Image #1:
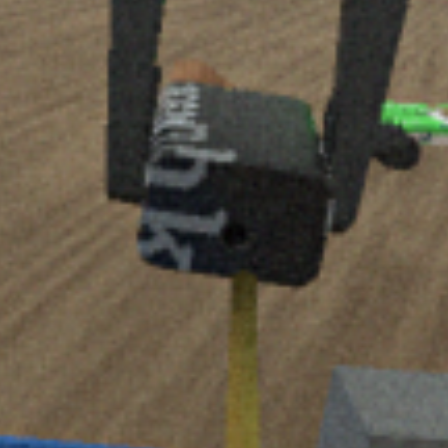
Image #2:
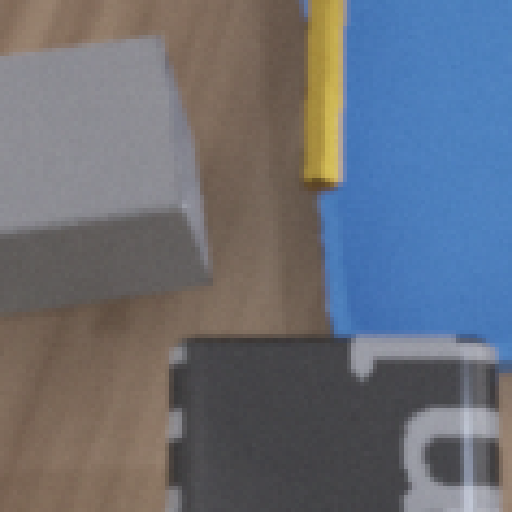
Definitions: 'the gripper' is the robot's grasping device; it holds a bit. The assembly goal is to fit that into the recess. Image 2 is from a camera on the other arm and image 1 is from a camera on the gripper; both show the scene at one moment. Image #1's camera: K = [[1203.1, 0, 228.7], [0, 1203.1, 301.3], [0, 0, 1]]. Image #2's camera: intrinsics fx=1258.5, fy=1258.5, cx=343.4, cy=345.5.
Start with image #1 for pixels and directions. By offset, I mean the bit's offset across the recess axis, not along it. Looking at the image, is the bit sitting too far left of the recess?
No
